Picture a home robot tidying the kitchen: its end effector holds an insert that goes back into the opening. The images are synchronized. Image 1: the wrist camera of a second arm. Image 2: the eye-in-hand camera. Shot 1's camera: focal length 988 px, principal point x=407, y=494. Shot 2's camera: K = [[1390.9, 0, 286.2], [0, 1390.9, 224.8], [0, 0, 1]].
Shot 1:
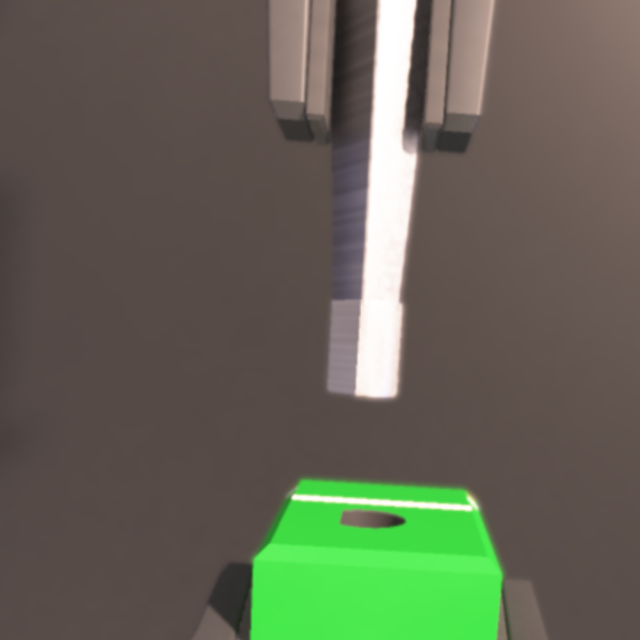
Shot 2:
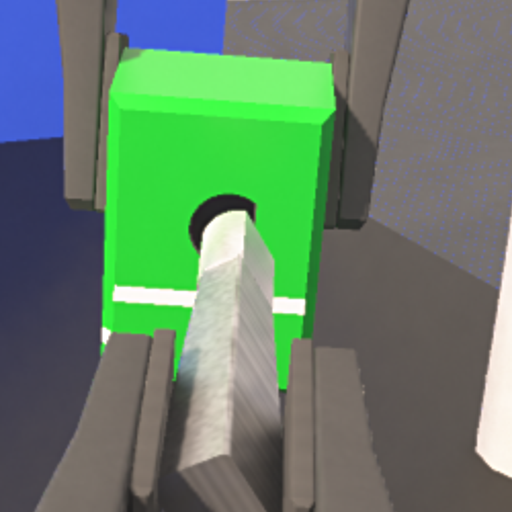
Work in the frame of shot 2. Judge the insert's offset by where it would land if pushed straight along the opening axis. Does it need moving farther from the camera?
Yes.
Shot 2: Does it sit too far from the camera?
No.
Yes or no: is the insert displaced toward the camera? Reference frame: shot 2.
Yes
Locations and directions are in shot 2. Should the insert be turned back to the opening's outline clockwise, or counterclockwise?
clockwise
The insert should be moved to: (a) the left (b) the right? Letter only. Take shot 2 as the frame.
a
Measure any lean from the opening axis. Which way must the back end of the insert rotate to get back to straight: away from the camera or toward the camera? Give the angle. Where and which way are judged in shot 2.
Toward the camera, 4°
